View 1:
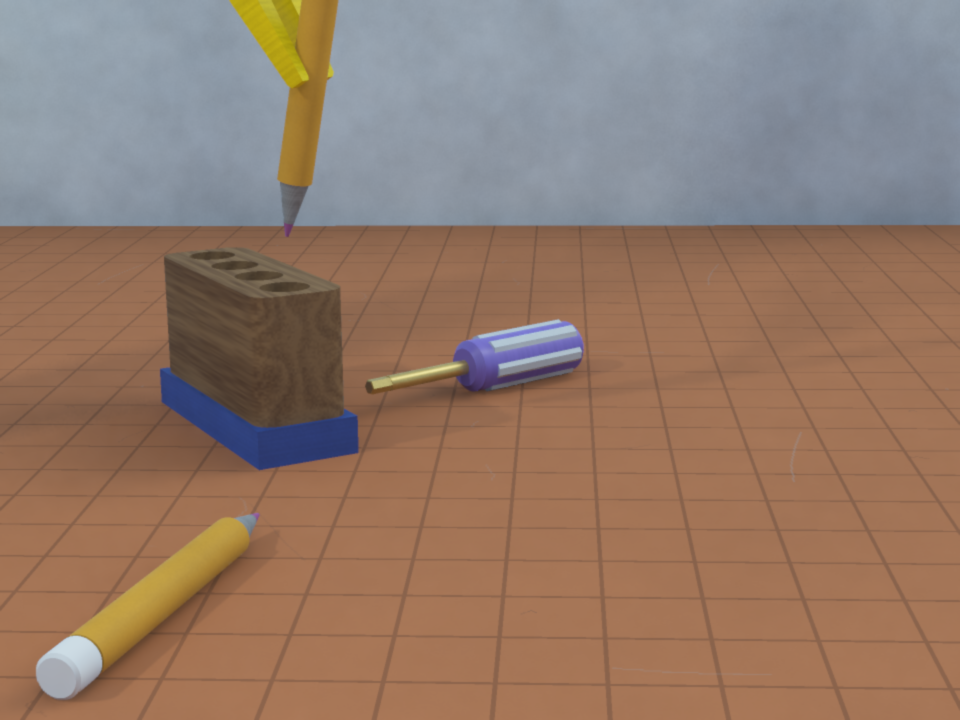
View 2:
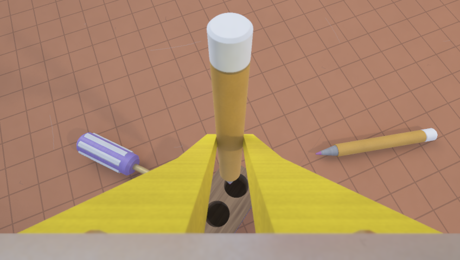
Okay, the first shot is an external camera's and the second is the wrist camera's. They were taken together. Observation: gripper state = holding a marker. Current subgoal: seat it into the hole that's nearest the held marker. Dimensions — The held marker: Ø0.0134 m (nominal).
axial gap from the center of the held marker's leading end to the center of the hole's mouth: 18.8 mm
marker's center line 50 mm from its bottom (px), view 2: (229, 152)
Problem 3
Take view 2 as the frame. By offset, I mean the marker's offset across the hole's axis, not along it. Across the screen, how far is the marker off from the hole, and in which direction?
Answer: 4.9 mm to the left
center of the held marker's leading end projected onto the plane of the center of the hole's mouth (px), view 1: (288, 284)
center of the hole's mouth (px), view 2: (236, 185)
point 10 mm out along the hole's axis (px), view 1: (283, 261)
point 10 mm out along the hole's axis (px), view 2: (236, 183)
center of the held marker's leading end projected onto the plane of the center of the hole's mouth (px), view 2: (230, 186)
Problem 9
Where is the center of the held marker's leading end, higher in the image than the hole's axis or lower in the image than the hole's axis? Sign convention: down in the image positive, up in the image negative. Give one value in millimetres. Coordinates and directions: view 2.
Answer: 1.2
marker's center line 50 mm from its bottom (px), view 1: (304, 108)
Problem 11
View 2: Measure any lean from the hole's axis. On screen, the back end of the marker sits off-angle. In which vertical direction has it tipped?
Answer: Up
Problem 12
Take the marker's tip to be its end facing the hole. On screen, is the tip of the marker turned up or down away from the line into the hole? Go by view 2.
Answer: down
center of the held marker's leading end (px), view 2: (229, 183)
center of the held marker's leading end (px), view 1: (286, 236)
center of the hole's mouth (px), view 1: (284, 286)
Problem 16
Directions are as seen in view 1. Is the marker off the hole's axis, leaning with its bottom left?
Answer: yes
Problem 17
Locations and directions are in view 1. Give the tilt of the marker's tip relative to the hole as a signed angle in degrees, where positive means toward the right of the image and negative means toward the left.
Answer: -10°
